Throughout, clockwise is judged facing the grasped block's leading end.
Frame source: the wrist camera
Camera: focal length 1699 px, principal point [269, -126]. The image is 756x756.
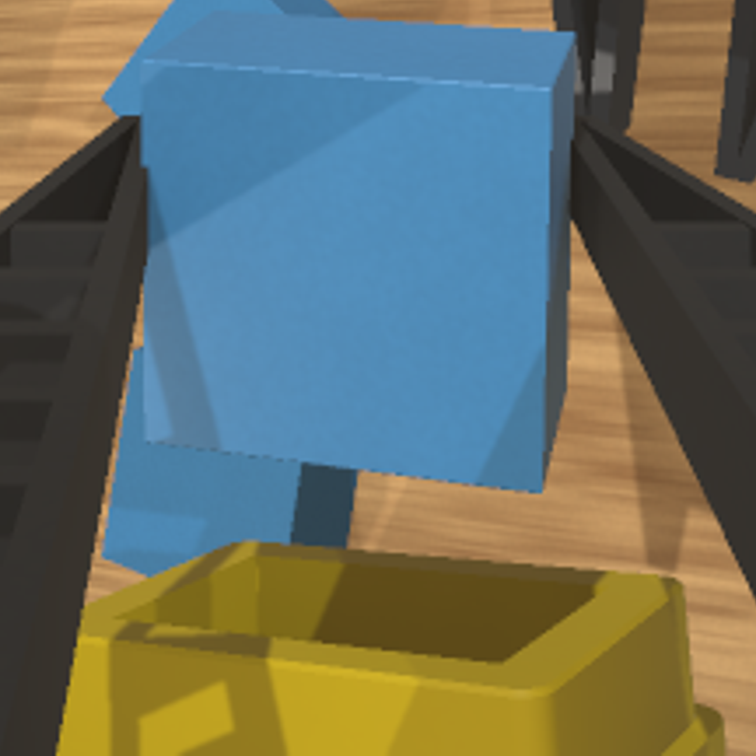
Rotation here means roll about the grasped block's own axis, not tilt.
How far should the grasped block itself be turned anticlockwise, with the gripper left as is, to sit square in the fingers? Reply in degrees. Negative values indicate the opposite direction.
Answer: -15
